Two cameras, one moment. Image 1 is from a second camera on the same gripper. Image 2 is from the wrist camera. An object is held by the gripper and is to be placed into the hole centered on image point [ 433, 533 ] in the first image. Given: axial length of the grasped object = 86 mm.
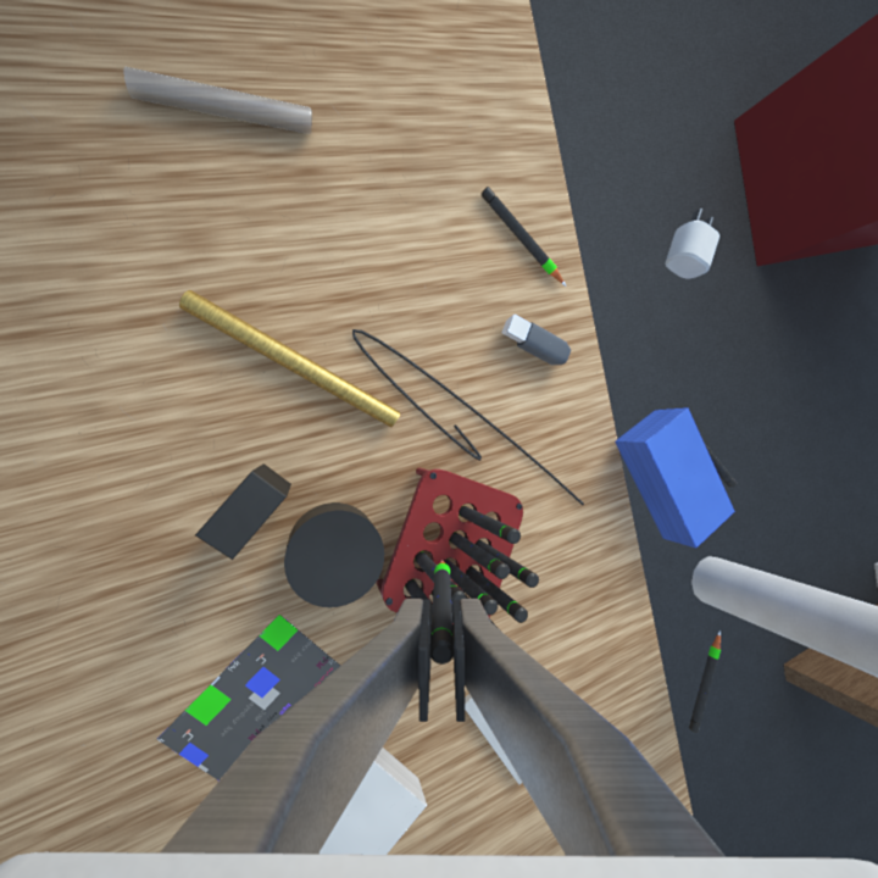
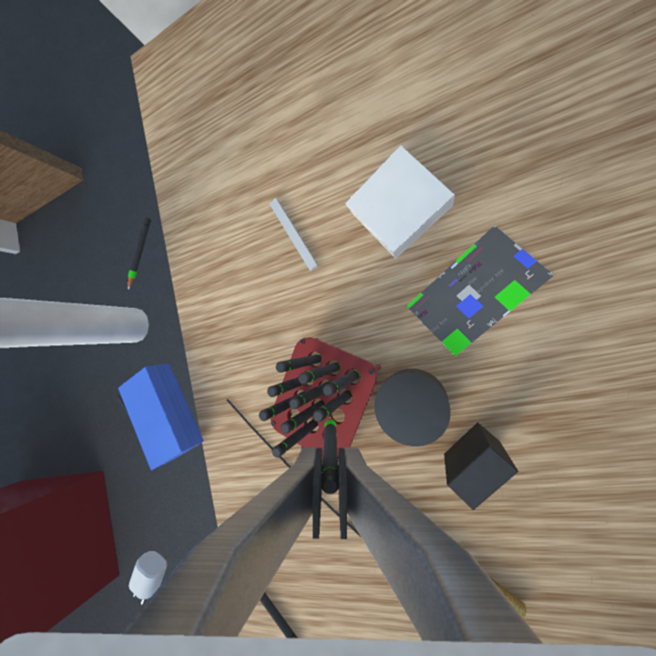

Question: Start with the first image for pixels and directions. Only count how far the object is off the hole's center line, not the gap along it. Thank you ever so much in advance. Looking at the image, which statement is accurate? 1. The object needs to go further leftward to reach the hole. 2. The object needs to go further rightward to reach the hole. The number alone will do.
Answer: 2
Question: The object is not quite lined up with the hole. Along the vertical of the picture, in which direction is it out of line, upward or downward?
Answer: Downward
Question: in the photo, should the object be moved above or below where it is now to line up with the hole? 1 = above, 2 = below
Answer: 1
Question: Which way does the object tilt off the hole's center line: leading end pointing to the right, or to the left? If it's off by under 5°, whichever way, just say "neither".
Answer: Right
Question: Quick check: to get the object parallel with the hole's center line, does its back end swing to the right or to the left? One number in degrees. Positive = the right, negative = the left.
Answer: 19
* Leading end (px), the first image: (442, 561)
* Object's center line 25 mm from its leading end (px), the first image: (442, 578)
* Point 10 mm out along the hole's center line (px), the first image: (438, 537)
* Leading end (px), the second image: (330, 418)
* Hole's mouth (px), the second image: (337, 416)
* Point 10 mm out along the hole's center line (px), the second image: (333, 419)
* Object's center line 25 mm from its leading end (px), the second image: (330, 431)
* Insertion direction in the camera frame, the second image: [0.34, 0.00, 0.94]
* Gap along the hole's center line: 29.0 mm
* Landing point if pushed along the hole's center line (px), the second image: (342, 407)
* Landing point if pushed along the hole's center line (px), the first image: (426, 545)
